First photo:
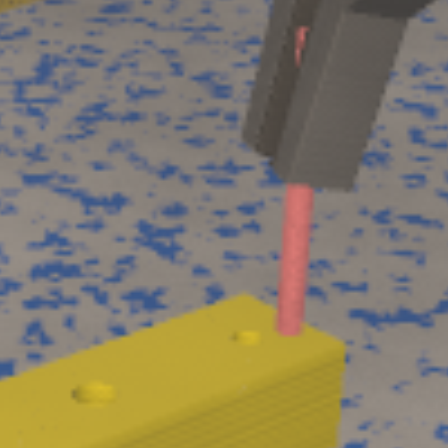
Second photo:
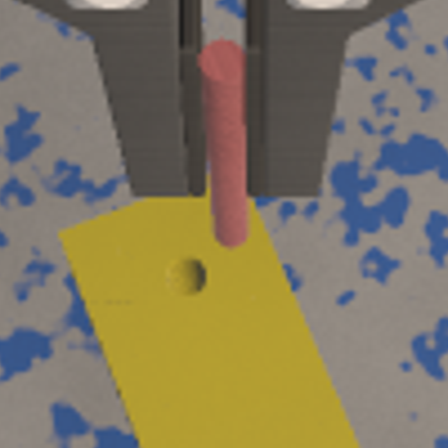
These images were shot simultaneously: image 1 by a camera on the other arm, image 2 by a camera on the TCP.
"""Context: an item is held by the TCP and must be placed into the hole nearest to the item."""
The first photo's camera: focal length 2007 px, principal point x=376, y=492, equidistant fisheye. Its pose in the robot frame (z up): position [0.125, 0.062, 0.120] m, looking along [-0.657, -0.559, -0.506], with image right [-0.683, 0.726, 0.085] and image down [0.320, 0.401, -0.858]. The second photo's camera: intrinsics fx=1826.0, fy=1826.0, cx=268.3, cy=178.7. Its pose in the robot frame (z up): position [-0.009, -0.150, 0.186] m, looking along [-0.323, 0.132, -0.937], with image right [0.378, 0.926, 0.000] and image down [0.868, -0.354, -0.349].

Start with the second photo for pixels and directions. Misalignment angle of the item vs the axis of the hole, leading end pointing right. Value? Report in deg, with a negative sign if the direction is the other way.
0
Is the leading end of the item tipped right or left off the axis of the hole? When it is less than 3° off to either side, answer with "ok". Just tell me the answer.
ok
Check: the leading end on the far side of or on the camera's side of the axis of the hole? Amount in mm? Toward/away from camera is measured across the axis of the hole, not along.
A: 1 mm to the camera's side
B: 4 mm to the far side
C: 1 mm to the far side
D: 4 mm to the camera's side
B
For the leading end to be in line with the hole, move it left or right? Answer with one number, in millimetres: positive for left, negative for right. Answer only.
6
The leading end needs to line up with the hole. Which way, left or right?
left
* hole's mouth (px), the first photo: x=247, y=337
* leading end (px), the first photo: x=289, y=329
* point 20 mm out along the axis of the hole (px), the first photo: x=254, y=218
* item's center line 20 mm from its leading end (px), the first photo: x=298, y=209
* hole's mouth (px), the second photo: x=186, y=276
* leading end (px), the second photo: x=231, y=230
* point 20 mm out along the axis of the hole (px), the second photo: x=178, y=220
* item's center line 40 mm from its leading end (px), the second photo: x=223, y=93
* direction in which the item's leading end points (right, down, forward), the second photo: [0.00, 0.35, 0.94]
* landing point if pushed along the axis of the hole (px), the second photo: x=231, y=239
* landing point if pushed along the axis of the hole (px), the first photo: x=287, y=348
